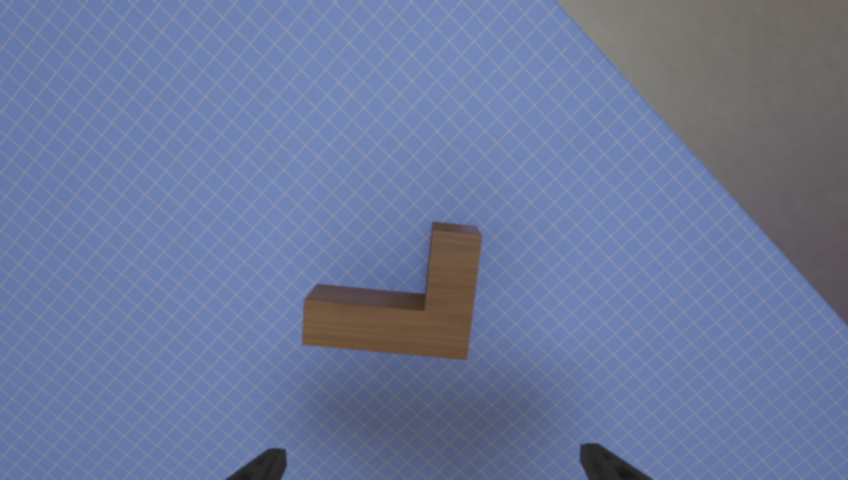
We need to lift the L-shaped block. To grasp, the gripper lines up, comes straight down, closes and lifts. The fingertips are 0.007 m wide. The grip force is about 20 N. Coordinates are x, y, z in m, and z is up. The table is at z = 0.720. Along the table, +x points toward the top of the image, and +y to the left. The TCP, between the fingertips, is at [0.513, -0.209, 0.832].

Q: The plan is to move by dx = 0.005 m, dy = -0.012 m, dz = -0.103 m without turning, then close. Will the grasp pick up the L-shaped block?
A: No.

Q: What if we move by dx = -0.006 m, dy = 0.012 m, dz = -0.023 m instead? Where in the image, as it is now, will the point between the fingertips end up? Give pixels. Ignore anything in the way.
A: [401, 429]

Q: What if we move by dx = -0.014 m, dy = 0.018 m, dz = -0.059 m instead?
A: [391, 399]
